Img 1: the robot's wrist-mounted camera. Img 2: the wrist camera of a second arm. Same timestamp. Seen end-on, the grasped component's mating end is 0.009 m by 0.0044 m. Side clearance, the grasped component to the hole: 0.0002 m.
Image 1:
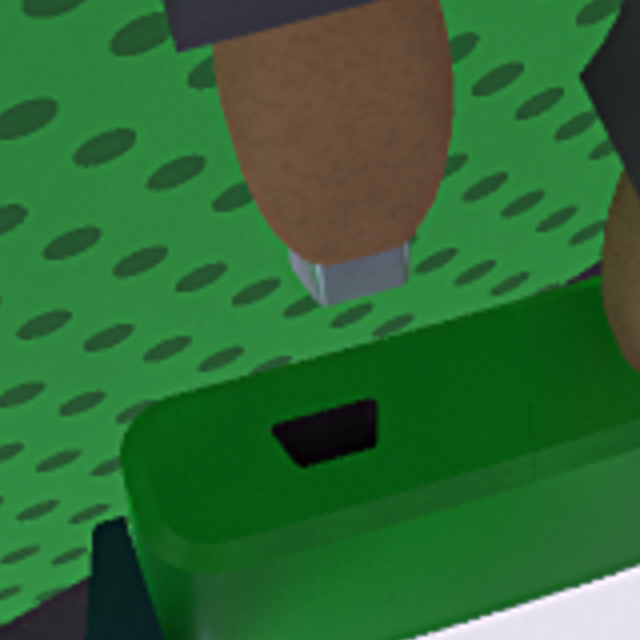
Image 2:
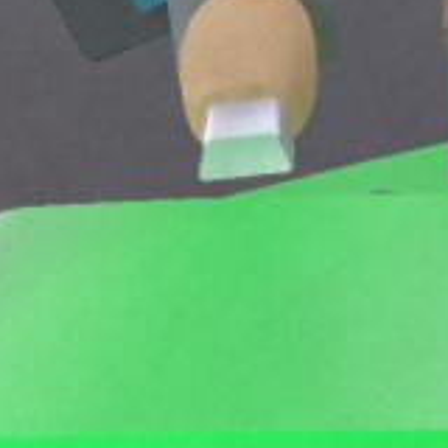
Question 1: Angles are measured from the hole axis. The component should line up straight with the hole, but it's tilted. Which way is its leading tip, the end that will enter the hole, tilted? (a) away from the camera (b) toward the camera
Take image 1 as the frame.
a

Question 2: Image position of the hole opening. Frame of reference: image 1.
(330, 434)

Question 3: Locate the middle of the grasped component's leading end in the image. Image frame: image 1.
(357, 272)

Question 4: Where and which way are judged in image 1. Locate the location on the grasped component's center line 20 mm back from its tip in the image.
(339, 120)

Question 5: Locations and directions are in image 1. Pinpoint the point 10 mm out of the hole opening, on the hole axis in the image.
(331, 377)

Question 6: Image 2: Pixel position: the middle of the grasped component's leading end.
(243, 156)

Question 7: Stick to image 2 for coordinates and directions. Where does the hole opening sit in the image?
(185, 289)

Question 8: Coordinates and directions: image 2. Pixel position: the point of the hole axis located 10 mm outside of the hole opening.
(202, 230)

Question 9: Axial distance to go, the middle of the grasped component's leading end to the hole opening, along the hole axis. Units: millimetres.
25.1 mm

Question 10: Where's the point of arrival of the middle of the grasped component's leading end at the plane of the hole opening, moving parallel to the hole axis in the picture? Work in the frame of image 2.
(207, 290)

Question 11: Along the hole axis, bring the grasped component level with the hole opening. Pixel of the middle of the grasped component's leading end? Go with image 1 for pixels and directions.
(350, 427)

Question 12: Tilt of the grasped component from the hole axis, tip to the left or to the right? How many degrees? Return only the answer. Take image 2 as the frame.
4.8 degrees right

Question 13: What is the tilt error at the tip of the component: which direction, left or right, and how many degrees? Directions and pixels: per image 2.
Right, 4.8°
